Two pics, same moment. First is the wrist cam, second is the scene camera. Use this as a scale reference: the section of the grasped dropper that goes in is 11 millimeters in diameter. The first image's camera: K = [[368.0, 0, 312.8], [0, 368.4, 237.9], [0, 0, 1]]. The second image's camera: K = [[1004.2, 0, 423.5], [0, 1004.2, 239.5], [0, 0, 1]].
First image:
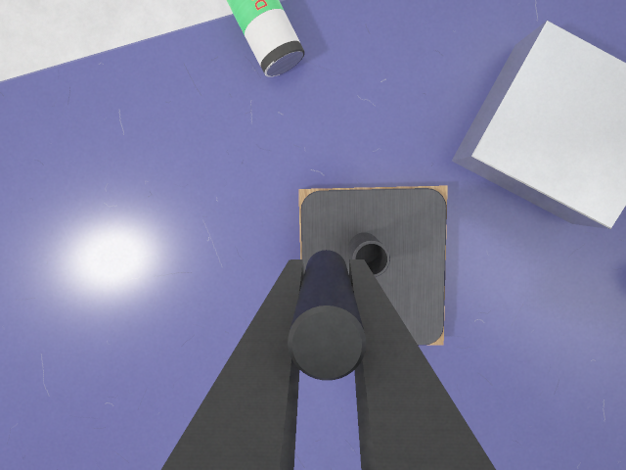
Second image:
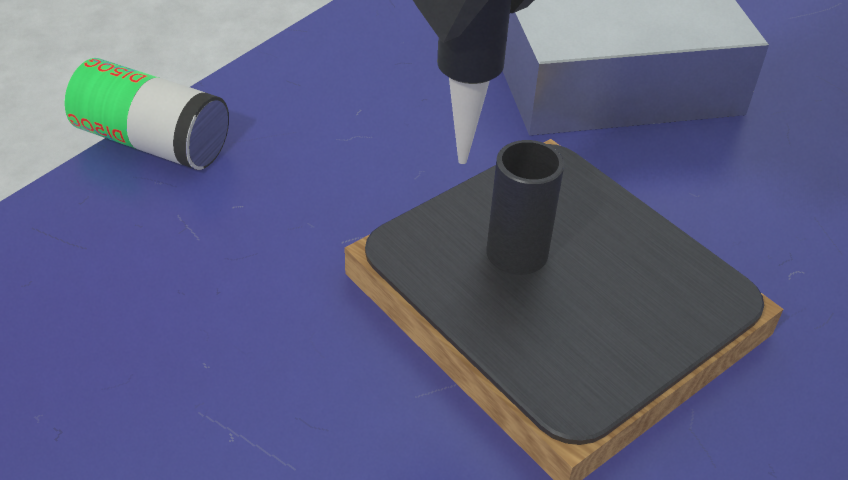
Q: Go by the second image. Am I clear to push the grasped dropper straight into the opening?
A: No. Move the grasped dropper 18.2 mm to the right and 13.8 mm away from the viewer. Then guide it straight in.
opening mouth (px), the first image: (371, 259)
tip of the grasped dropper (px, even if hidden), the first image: (326, 256)
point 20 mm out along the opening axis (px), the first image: (376, 267)
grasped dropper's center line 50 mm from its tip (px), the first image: (326, 281)
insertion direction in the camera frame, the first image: [0.03, -0.13, 0.99]
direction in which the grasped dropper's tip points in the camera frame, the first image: [0.03, -0.13, 0.99]
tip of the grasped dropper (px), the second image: (462, 161)
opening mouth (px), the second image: (530, 160)
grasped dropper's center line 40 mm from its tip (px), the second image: (473, 31)
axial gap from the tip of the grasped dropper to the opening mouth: 8.7 mm
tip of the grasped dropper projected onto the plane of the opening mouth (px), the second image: (460, 186)
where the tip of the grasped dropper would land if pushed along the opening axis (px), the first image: (326, 253)
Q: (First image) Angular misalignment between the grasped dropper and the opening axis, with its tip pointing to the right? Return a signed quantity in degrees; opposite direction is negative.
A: 0
